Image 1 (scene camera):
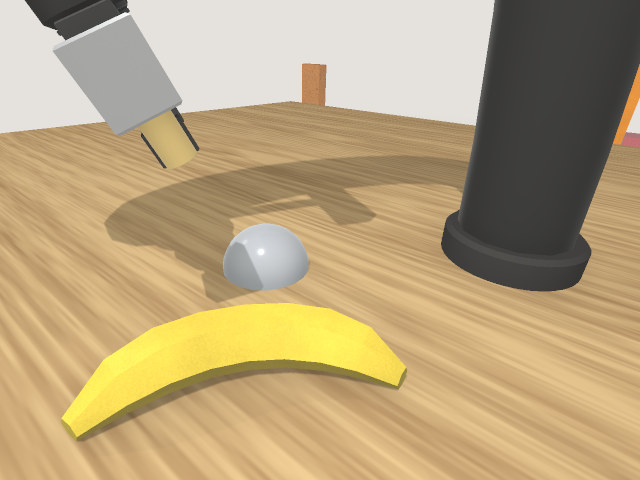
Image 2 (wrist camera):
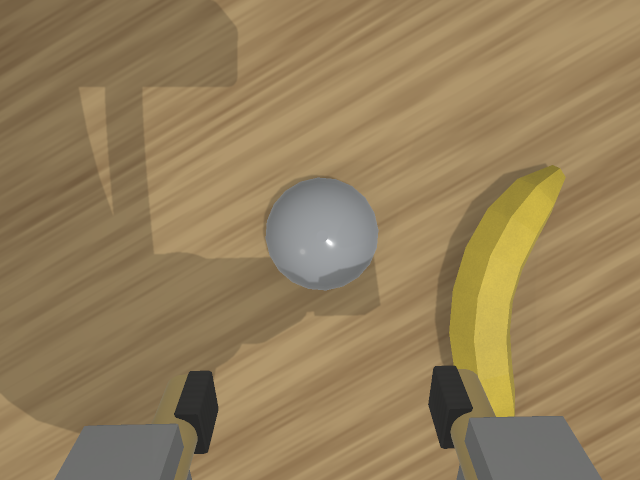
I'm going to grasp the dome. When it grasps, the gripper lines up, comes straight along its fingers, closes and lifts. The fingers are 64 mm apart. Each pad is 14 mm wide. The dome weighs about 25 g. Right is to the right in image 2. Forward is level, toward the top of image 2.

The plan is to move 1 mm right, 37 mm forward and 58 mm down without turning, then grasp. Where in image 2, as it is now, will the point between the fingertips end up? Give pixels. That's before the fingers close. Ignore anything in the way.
[324, 251]

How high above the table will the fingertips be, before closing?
24 mm

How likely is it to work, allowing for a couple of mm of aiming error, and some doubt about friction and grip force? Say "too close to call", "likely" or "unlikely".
unlikely

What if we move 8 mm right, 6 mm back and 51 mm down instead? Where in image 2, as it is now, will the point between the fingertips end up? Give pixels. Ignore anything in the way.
[340, 352]

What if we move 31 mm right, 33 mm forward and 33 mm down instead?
[405, 266]

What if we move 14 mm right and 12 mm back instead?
[368, 427]
